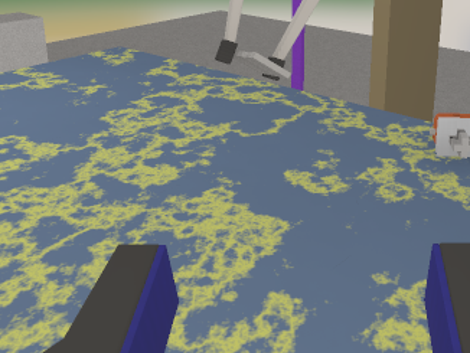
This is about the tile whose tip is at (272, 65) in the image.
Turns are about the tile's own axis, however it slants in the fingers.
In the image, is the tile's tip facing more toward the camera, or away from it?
toward

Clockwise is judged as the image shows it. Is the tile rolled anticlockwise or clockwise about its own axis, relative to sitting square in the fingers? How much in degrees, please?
10.7° clockwise

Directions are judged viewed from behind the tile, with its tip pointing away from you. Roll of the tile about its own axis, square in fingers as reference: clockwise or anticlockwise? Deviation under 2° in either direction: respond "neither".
anticlockwise
